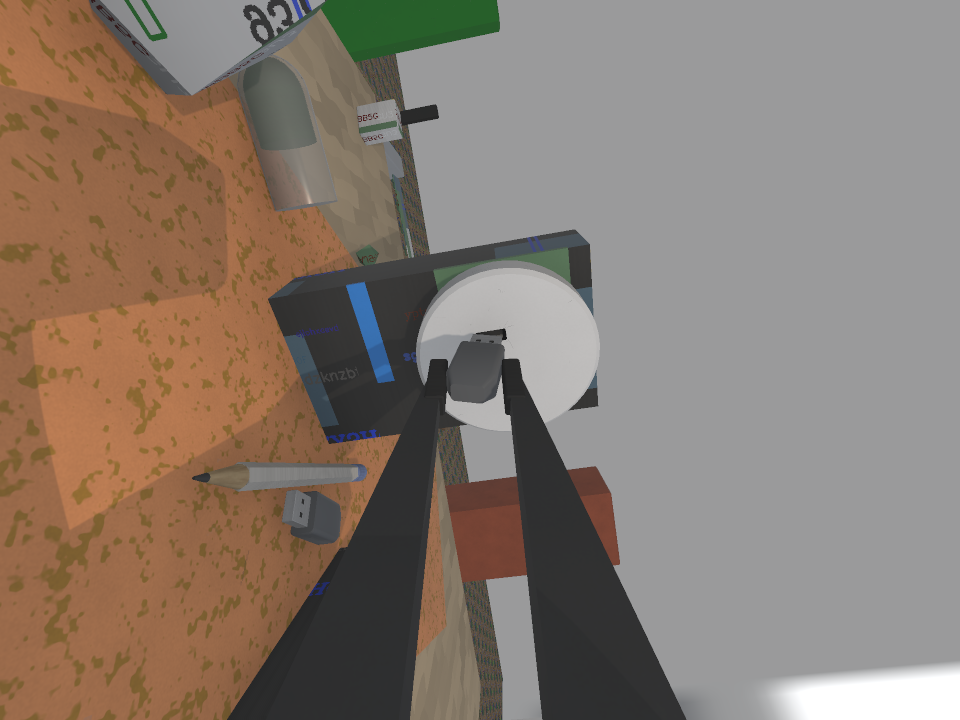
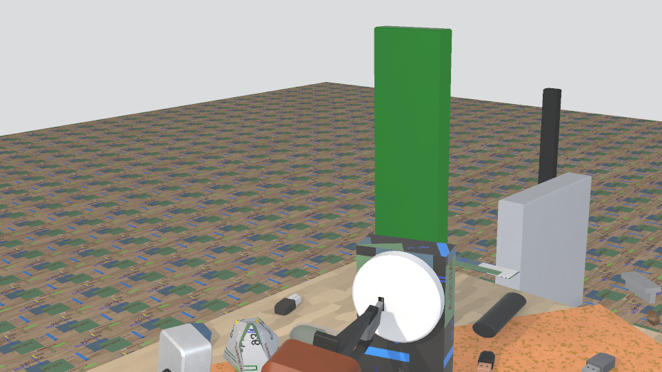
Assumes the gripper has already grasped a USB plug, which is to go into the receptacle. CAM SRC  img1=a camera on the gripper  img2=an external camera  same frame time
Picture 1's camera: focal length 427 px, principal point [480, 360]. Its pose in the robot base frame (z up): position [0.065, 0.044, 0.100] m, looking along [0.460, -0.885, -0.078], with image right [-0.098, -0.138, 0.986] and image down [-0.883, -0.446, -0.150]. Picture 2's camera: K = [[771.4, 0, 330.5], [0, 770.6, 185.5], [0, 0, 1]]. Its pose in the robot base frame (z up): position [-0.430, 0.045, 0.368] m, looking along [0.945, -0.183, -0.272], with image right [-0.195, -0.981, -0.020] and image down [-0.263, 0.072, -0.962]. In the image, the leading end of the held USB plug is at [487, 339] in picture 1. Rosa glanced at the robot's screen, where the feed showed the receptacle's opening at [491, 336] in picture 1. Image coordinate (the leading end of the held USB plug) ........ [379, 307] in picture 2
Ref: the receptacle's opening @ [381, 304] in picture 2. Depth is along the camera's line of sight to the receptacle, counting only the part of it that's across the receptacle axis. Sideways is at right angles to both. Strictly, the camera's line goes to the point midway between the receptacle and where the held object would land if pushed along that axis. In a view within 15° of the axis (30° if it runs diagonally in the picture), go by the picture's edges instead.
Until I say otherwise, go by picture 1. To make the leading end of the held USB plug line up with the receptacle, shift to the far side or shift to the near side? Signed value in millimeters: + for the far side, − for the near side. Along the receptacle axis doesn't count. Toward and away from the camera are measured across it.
0

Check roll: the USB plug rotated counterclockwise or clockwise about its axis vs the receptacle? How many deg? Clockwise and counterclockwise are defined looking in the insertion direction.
10° clockwise

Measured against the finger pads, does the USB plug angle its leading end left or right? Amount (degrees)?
11° right

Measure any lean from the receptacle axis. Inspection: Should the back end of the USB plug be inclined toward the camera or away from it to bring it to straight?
The back end should be inclined 2° toward the camera.

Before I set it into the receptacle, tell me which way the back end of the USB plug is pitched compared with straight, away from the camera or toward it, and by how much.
Away from the camera by 2°

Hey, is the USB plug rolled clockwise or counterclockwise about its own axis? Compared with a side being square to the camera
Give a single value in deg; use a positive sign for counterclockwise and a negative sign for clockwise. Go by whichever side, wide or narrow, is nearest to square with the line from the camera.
17

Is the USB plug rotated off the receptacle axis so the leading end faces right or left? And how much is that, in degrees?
10° right

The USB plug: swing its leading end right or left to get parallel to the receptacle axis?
left
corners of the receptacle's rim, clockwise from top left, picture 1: [474, 333], [505, 328], [507, 339], [477, 344]
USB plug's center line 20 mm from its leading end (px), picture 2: [371, 320]
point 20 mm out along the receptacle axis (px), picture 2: [372, 313]
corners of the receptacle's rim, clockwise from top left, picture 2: [378, 296], [384, 297], [384, 311], [378, 310]
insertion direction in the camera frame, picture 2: [0.41, -0.26, 0.88]
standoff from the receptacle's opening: 3 mm
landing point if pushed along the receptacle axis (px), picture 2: [381, 305]
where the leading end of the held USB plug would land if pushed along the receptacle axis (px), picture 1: [487, 336]

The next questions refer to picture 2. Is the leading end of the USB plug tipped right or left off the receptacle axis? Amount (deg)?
7° left

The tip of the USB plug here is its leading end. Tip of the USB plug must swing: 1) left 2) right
2
